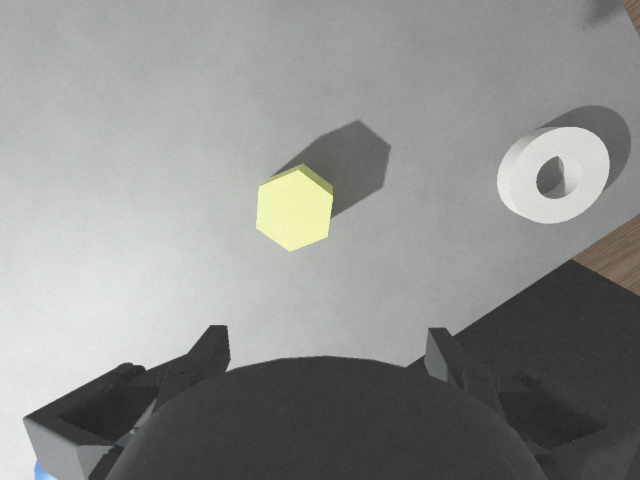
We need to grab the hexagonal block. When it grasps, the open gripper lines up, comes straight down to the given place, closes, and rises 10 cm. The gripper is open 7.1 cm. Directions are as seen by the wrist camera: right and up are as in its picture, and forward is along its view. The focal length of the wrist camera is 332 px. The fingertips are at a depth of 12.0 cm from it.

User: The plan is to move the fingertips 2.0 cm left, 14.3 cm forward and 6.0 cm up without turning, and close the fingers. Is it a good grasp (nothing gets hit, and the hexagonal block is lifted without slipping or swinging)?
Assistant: Yes

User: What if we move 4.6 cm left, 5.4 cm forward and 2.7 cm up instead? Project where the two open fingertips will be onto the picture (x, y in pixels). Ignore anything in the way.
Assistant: [169, 260] and [304, 261]

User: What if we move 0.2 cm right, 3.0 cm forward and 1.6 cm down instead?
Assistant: [252, 357] and [409, 359]
